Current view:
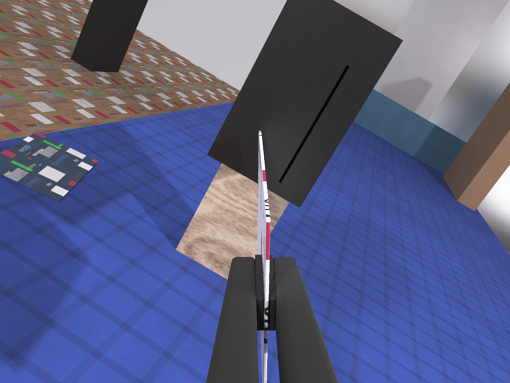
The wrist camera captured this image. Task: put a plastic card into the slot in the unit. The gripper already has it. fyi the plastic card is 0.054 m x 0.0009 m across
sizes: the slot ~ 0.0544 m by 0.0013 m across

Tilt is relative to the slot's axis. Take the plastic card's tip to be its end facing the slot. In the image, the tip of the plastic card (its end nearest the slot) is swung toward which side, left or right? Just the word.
left
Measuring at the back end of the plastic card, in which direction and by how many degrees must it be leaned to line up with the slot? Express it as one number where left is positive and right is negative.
+10°
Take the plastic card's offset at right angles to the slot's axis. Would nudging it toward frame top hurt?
No
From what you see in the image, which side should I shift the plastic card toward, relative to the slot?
The right
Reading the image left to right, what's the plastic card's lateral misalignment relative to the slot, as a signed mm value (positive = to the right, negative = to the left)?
-21.3 mm
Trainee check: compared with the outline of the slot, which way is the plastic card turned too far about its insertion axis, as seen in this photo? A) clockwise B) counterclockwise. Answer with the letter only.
B
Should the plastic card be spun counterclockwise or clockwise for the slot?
Clockwise
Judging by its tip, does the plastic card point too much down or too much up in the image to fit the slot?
up
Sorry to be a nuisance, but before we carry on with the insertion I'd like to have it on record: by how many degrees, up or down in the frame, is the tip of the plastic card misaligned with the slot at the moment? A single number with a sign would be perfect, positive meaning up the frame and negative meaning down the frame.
+5°
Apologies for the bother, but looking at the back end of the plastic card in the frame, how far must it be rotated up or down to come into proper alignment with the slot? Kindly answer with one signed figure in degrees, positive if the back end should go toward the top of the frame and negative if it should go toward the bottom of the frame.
+5°
